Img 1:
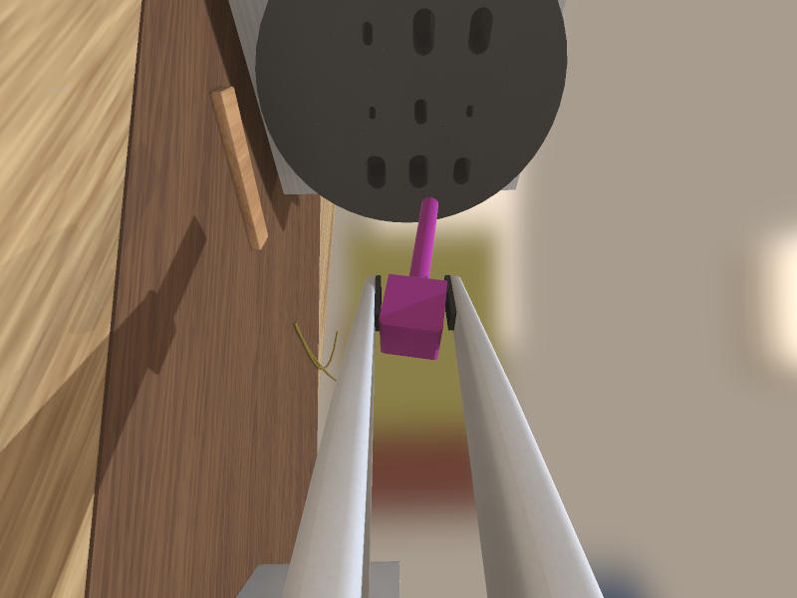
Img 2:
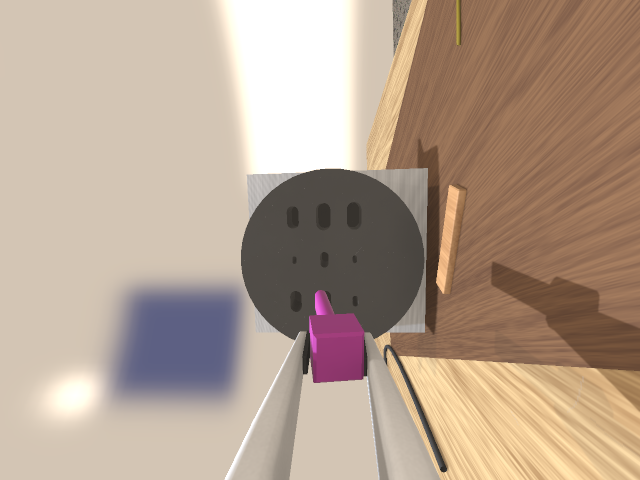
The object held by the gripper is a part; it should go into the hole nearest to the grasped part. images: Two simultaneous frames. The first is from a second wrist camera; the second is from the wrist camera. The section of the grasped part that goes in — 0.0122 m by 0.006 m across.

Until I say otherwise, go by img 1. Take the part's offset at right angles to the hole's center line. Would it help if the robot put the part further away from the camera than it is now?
Yes
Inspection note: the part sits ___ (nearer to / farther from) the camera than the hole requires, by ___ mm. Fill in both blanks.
Nearer to, 6.0 mm
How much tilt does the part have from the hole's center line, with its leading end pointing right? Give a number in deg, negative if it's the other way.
9
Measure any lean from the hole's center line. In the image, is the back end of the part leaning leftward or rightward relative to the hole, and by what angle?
Leftward, 9°
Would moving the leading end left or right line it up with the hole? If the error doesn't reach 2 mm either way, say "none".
none
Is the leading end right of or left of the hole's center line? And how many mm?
left, 0.7 mm
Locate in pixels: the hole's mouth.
[421, 112]
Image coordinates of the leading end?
[429, 209]
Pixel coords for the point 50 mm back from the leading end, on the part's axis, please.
[412, 321]
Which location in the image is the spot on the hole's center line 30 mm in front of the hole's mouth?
[424, 144]
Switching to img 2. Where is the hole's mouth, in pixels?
[324, 259]
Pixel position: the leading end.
[320, 300]
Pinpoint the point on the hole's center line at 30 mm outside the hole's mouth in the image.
[322, 267]
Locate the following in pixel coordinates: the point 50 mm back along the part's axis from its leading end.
[335, 347]
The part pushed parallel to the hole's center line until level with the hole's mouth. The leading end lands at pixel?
[326, 266]
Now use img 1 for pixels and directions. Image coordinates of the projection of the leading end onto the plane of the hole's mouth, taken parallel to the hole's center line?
[418, 100]
